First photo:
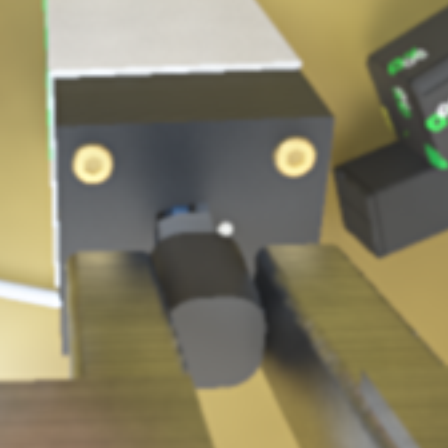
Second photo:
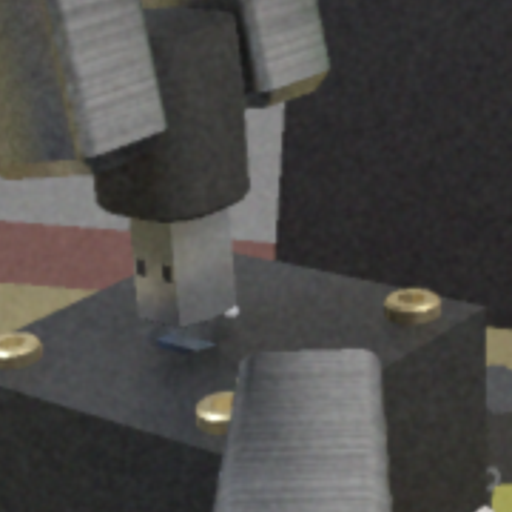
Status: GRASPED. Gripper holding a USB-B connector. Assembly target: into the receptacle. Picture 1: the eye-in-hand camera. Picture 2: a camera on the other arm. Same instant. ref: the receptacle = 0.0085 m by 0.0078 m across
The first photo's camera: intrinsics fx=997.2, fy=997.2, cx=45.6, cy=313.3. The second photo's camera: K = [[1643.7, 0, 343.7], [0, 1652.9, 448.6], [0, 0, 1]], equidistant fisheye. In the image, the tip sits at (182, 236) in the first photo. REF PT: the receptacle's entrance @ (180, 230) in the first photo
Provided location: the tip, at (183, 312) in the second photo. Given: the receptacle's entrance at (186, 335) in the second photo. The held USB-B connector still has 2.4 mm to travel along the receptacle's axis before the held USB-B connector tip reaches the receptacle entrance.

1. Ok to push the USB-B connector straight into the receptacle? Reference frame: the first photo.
Yes. It's lined up and straight, so guide it straight in.
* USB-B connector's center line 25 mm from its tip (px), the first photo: (207, 323)
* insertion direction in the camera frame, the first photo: [-0.01, -0.52, 0.86]
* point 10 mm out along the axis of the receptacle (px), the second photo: (178, 242)
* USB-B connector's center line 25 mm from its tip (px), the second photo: (161, 72)
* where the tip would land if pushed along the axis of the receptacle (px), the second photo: (185, 334)
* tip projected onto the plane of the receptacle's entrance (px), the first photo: (180, 229)
